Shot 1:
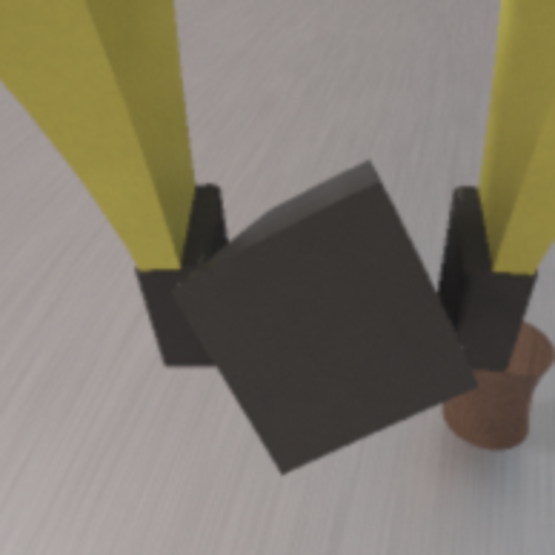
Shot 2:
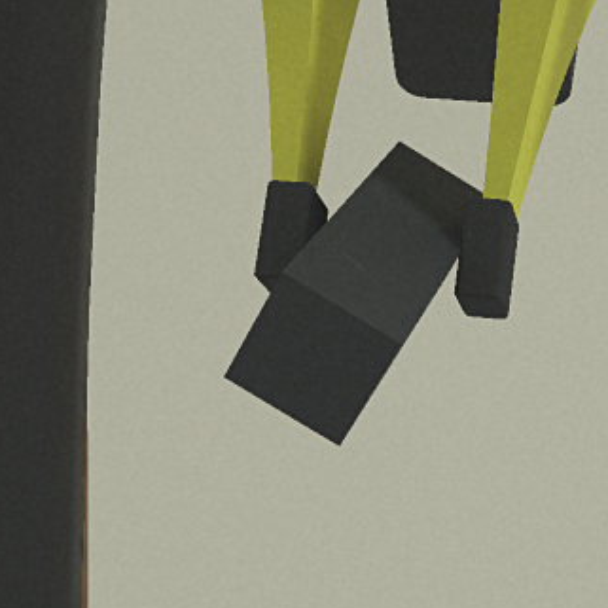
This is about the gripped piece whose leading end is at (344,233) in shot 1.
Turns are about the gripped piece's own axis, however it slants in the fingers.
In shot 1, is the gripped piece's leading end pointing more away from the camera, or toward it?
Away
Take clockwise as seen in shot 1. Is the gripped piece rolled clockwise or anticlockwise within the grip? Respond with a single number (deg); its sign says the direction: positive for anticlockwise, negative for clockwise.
+28
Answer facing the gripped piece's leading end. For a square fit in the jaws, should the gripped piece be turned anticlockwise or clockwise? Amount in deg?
Anticlockwise, 28°
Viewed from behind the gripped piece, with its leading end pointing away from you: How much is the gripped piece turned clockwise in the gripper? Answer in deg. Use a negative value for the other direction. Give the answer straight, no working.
-28
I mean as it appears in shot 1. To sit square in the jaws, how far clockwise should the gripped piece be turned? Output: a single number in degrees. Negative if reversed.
+28
